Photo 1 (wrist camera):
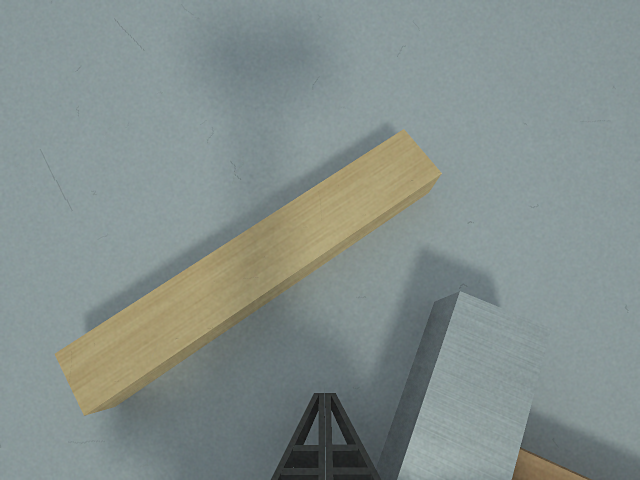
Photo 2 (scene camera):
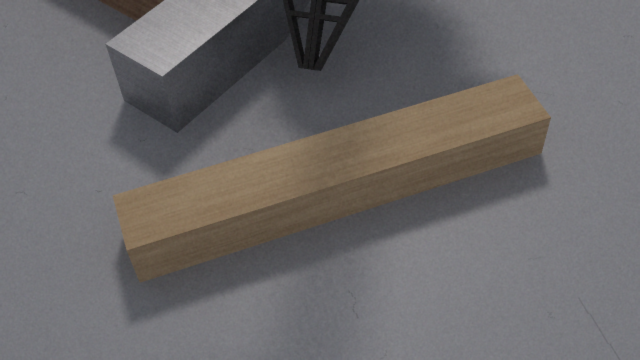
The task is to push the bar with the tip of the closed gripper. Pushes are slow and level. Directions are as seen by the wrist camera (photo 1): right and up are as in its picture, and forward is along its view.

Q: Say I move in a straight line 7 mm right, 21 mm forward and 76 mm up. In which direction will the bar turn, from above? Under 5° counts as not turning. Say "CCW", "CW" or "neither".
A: CCW
